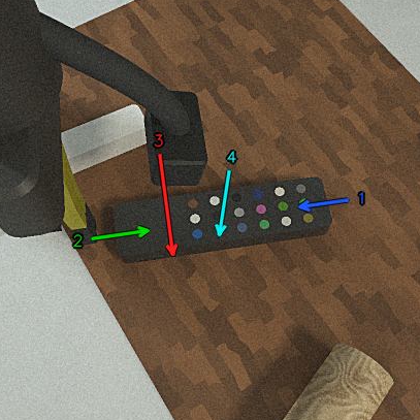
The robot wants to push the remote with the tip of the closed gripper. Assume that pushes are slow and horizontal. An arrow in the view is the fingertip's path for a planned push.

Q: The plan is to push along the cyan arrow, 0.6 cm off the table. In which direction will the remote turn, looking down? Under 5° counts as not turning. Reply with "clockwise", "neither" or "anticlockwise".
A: neither
